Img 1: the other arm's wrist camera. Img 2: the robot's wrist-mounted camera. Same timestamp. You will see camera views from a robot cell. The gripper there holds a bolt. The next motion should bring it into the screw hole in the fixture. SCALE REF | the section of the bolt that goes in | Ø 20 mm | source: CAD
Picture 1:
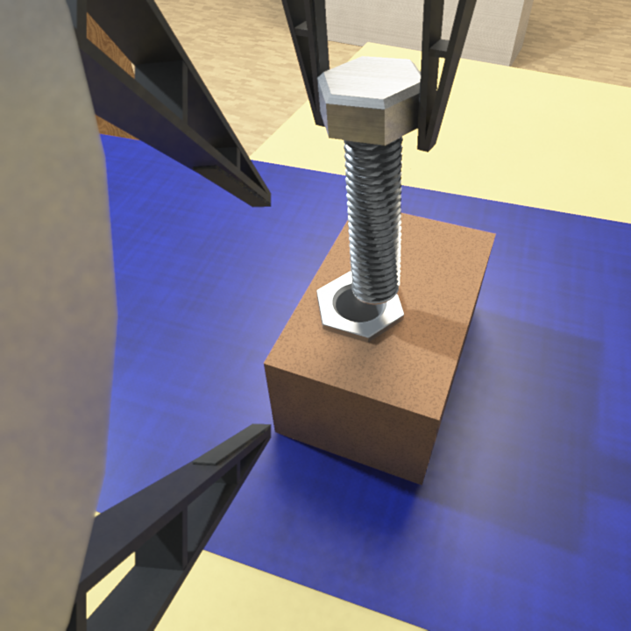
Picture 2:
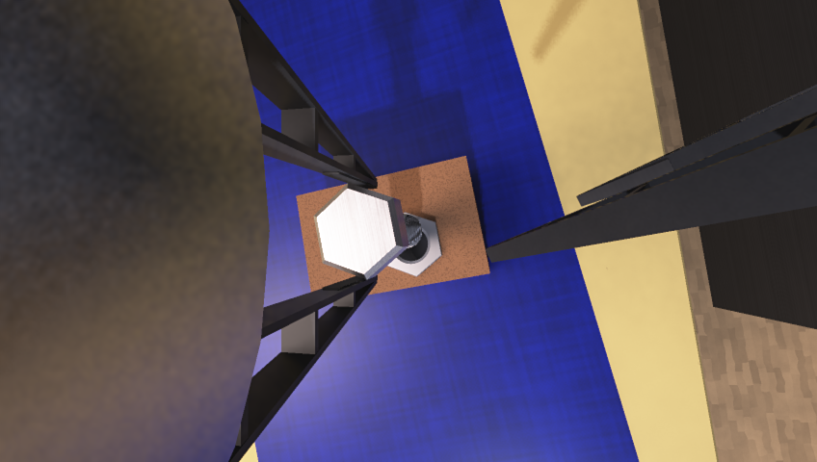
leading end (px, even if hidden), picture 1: (375, 288)
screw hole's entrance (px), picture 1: (359, 301)
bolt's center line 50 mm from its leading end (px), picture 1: (373, 186)
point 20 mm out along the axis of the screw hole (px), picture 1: (360, 268)
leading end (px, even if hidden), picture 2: (406, 231)
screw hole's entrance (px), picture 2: (410, 244)
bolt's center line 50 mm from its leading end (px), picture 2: (383, 231)
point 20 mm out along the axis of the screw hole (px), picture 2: (403, 242)
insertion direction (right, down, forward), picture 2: [0.21, 0.07, 0.98]
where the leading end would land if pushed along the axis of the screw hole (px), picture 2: (410, 232)
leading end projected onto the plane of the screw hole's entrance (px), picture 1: (374, 307)

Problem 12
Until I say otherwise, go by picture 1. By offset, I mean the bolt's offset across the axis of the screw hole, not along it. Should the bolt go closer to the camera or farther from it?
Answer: Farther

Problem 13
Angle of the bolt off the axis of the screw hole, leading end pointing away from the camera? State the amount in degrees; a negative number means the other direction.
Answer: -1

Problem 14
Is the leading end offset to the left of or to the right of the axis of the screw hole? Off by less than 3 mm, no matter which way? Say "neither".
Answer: right

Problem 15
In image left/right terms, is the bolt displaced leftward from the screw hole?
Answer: No
